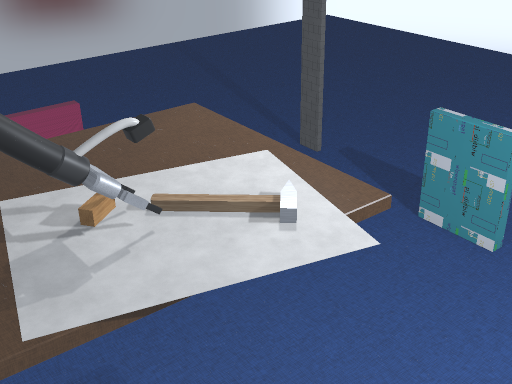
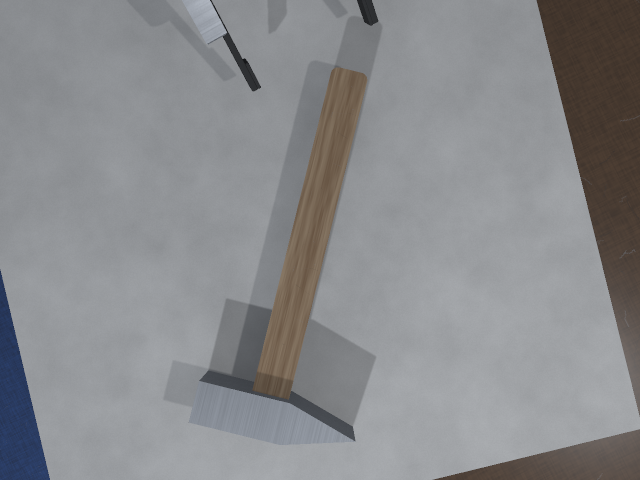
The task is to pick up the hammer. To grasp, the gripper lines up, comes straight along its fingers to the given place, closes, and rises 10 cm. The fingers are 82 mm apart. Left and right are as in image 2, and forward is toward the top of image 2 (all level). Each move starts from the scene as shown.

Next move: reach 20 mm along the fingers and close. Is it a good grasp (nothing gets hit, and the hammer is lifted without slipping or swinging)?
No

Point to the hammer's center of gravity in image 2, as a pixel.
(267, 389)

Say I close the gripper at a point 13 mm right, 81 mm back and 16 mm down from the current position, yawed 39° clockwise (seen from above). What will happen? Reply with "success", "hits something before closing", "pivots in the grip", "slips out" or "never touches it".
pivots in the grip
